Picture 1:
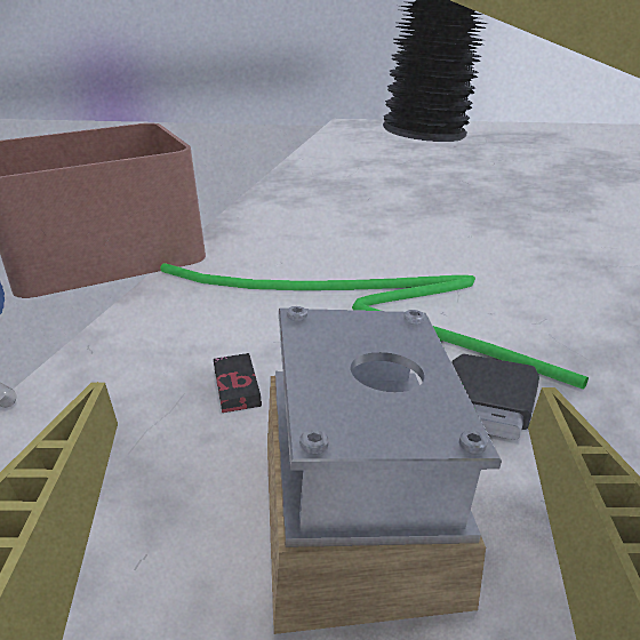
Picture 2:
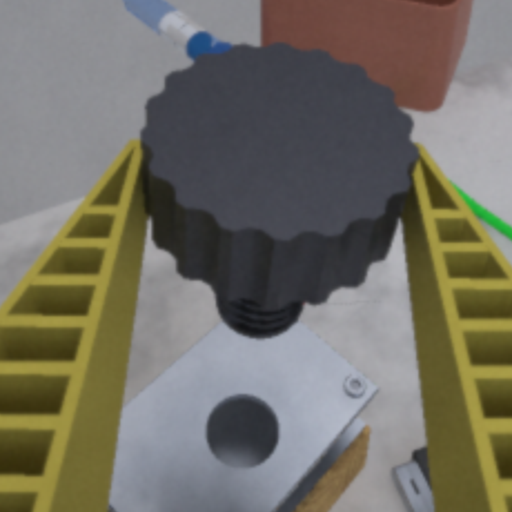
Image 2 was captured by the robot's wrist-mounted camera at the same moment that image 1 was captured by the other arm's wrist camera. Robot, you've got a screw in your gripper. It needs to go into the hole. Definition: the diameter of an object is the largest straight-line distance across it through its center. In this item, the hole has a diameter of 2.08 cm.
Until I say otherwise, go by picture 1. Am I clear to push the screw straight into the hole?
Yes. It's lined up and straight, so push it straight in.
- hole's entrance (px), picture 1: (387, 371)
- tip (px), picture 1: (424, 132)
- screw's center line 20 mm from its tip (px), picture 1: (439, 36)
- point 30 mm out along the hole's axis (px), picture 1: (402, 272)
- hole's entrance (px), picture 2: (242, 430)
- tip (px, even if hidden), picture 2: (259, 300)
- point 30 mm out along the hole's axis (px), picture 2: (249, 377)
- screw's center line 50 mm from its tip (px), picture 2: (279, 141)
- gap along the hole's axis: 64.9 mm
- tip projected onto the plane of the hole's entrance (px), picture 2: (242, 430)
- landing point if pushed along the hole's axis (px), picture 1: (387, 371)
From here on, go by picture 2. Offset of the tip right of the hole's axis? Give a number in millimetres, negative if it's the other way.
-0.1
